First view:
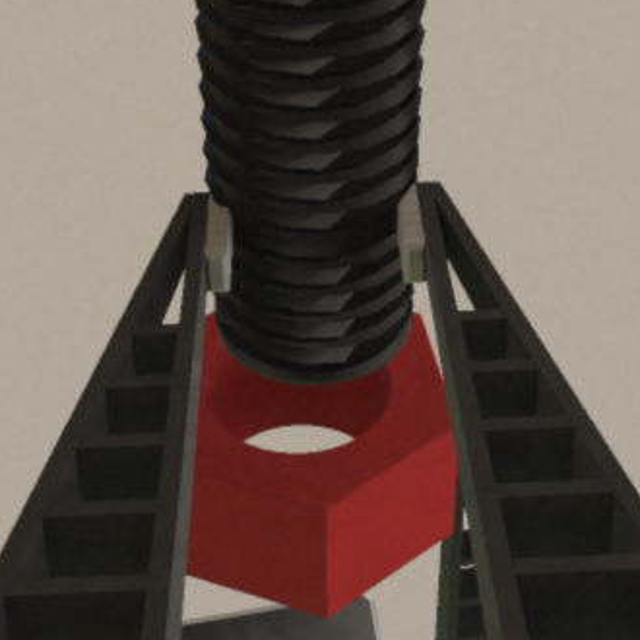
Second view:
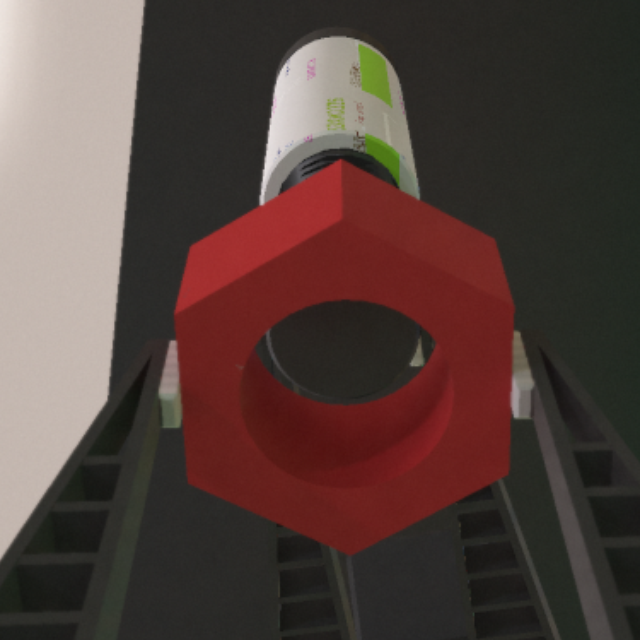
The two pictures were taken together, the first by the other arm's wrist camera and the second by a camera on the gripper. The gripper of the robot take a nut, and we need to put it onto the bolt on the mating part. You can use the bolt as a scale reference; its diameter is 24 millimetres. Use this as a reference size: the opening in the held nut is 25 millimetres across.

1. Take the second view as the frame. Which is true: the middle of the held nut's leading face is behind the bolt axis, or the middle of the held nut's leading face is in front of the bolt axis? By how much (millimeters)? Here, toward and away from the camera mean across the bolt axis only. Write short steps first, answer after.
The second view: leading end at [345, 321], bolt at [343, 333]
The first view: leading end at [297, 383], bolt at [313, 320]
Let g be the gap along the axis, d the offset away from the second view's camera, and s the offset to the right in the second view
s ≈ 0.3 mm
In the second view it looks -1.6 mm out along the axis: 0.43 g + 0.9 d = -1.6
In the first view it looks 8.3 mm out along the axis: 0.74 g + 0.66 d + 0.1 s = 8.3
Solving: g = 22.2 mm, d = -12.4 mm
Answer: In front, 12.4 mm

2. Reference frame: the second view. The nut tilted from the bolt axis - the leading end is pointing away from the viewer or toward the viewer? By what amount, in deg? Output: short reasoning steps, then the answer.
If it were straight, the nut would be seen about 25° from end-on
It's seen about 26° from end-on
Its tail end leans 26 - 25 = 1° away from the viewer, so its leading end points toward the viewer
Answer: Toward, 1°
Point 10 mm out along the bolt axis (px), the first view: [314, 381]
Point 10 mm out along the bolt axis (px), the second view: [343, 363]
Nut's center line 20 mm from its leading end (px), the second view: [346, 395]
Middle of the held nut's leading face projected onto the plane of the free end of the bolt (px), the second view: [343, 255]
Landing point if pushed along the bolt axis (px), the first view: [295, 254]
